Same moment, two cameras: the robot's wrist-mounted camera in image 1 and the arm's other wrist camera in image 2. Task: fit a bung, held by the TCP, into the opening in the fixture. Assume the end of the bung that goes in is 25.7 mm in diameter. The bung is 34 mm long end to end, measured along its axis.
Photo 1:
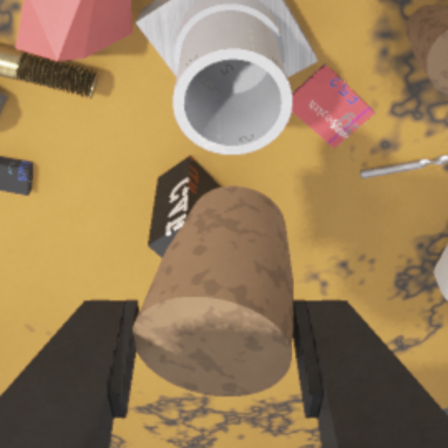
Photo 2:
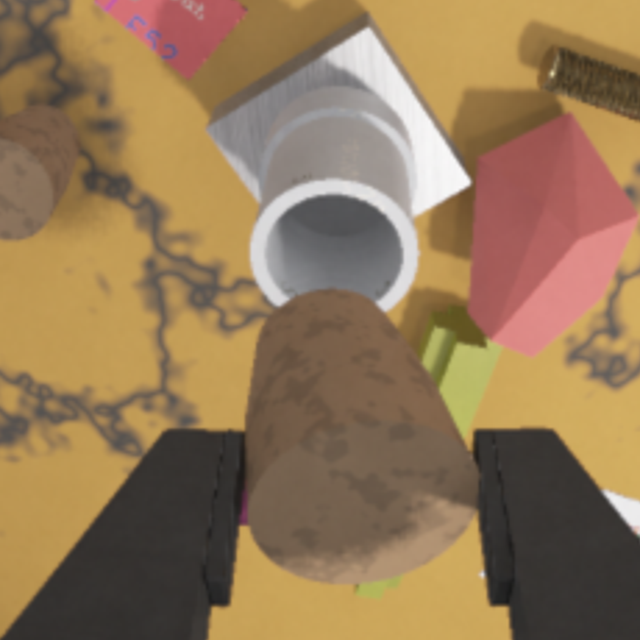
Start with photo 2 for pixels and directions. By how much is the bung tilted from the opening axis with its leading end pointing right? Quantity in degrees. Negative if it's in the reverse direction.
-9
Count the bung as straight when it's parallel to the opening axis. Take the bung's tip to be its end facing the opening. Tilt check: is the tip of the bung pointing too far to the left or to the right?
left
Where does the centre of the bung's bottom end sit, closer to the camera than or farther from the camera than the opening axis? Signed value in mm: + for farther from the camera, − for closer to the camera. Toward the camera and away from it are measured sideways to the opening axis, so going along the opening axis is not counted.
-7
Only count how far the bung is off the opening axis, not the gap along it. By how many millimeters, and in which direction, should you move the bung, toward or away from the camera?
7 mm away from the camera
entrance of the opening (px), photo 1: (232, 104)
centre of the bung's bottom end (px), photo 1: (237, 225)
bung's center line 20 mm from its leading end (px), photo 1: (223, 292)
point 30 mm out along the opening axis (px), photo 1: (236, 165)
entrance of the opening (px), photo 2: (334, 256)
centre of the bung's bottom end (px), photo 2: (325, 347)
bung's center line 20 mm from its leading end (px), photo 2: (347, 434)
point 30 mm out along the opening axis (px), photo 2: (329, 343)
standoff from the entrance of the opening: 42 mm
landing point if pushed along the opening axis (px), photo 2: (332, 221)
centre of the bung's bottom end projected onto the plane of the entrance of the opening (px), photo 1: (232, 128)
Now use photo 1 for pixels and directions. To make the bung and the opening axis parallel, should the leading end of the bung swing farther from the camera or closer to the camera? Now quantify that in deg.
1 degree closer
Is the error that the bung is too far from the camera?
Yes
